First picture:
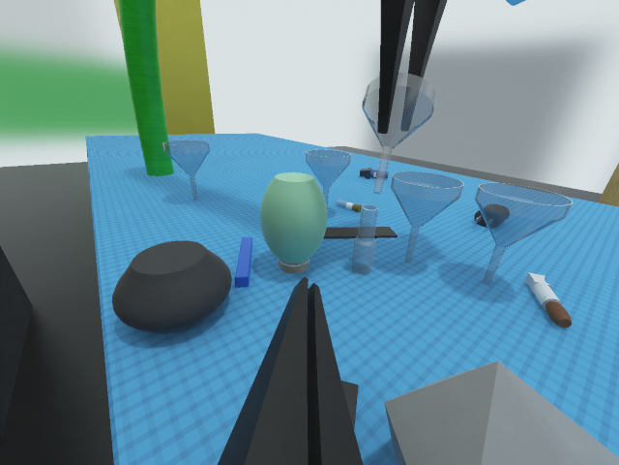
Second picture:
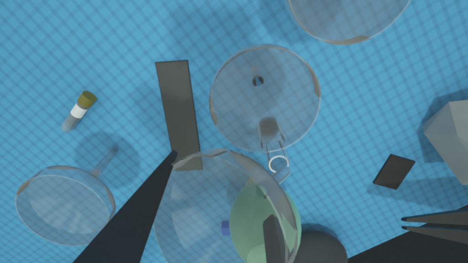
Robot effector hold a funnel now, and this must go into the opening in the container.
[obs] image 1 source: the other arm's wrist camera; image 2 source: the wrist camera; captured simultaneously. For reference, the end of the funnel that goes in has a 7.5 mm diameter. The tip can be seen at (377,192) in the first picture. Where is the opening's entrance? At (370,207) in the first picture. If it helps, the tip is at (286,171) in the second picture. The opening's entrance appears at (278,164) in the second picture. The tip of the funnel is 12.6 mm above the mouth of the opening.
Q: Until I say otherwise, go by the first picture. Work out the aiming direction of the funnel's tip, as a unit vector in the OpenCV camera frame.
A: [-0.24, 0.96, -0.10]
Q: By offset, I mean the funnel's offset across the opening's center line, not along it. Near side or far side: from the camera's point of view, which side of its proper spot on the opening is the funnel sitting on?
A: Near side
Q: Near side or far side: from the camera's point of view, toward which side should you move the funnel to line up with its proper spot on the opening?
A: Far side
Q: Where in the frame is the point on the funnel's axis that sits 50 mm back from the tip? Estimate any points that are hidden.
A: (390,133)
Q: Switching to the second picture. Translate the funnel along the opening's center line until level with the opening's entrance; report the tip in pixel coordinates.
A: (282,160)
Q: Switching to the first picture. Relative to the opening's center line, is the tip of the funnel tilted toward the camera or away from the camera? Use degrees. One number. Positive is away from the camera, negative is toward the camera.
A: -33
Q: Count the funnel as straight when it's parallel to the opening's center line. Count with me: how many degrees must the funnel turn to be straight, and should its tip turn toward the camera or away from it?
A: 33 degrees, away from the camera.
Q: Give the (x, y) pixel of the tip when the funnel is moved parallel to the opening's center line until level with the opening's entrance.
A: (374,208)
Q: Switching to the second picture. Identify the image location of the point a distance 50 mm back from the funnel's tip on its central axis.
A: (248,201)
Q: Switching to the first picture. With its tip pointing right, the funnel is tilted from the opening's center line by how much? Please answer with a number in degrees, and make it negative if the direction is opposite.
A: -5
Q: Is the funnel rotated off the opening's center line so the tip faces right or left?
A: left
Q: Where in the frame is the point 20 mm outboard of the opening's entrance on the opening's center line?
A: (373,182)
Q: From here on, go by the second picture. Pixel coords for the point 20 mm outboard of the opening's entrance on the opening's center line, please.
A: (283,183)
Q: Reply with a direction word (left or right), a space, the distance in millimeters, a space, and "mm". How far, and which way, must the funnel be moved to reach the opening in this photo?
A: left 3.1 mm
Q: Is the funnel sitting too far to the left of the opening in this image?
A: No
